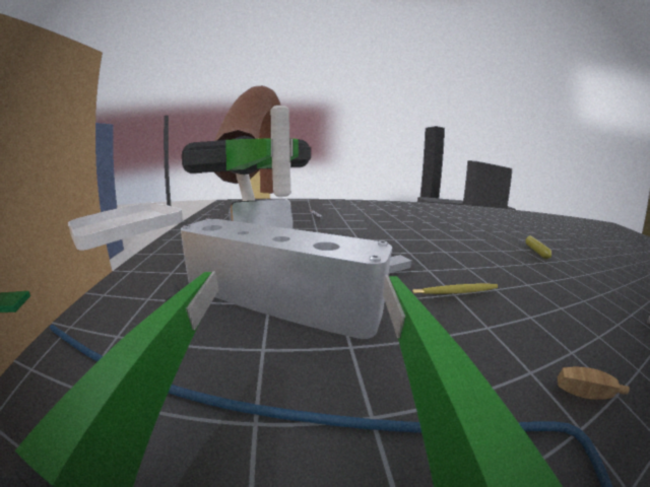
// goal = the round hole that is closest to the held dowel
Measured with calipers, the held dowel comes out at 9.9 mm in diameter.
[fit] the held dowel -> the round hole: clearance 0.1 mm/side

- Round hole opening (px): (281, 239)
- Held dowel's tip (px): (282, 196)
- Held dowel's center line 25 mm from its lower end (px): (280, 151)
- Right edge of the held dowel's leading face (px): (288, 195)
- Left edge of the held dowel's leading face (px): (276, 196)
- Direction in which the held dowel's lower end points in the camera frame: [0.02, 0.95, 0.31]
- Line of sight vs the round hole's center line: 72.1 degrees
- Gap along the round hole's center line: 23.1 mm
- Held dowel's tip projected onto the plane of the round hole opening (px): (282, 235)
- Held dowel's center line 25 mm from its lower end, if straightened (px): (283, 151)
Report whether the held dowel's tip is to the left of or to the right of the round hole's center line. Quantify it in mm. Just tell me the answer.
0.9 mm right
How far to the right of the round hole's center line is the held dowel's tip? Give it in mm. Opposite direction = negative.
0.9
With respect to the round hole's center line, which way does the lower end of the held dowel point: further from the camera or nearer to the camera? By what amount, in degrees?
1.0 degrees nearer
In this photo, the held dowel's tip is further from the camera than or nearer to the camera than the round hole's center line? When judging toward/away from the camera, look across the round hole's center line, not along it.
Further
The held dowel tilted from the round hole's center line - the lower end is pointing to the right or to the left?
Right
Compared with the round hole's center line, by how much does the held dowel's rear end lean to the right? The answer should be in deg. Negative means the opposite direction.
-2.8
